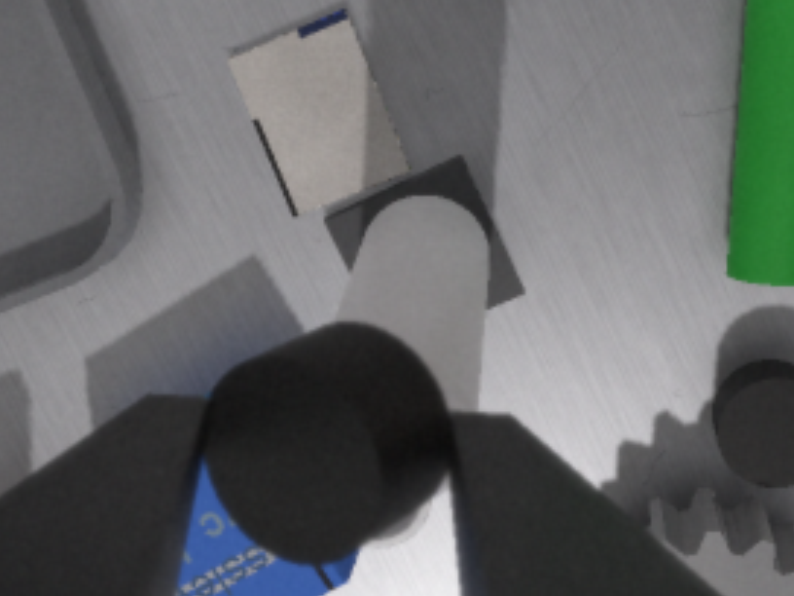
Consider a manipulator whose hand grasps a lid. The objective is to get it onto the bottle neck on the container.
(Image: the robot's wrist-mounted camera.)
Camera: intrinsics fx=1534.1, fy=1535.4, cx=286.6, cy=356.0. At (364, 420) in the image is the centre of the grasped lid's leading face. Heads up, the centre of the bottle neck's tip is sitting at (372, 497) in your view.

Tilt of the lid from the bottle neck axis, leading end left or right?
Right
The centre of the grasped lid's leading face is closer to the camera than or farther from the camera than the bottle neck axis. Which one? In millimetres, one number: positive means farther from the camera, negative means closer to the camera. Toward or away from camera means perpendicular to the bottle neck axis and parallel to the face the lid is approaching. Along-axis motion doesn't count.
-24
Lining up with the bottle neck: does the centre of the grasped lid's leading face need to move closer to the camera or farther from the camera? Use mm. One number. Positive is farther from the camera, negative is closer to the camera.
24
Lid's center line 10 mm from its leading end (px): (306, 452)
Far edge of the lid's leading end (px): (347, 507)
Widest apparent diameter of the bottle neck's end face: 117 px
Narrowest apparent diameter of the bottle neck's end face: 105 px
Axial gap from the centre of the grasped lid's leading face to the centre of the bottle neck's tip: 33 mm
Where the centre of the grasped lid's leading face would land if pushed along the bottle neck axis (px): (391, 315)
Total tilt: 27.5°
